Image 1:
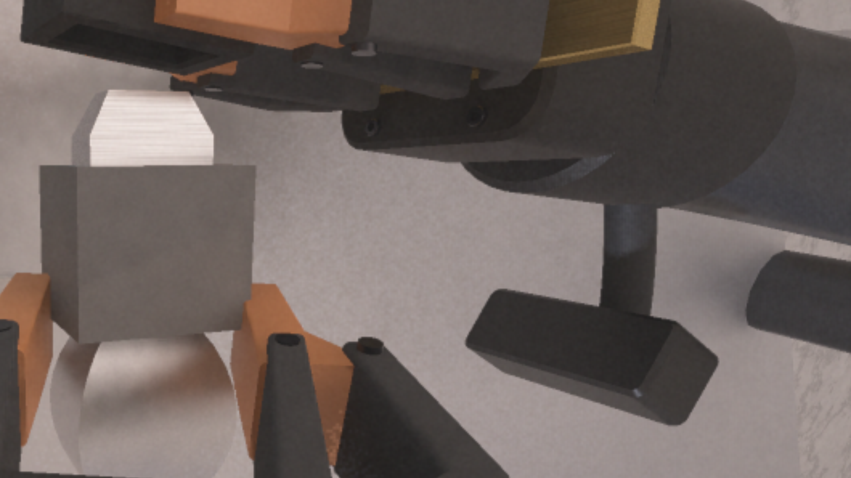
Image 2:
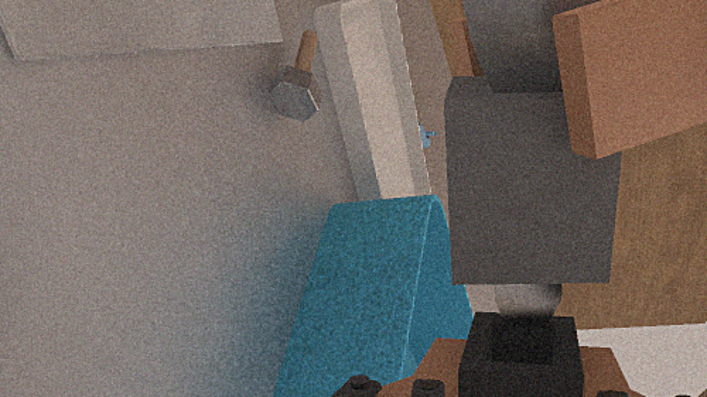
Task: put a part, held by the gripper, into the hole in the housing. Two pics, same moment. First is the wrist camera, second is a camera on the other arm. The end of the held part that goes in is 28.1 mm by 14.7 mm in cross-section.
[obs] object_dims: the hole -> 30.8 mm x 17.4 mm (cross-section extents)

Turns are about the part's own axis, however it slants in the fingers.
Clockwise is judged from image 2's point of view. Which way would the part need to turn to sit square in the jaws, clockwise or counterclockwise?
counterclockwise

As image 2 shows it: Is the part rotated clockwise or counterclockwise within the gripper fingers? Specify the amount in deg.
clockwise, 22°

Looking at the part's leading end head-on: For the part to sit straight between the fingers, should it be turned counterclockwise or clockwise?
clockwise

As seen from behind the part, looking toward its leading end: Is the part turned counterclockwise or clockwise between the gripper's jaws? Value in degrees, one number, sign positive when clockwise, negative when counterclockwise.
22
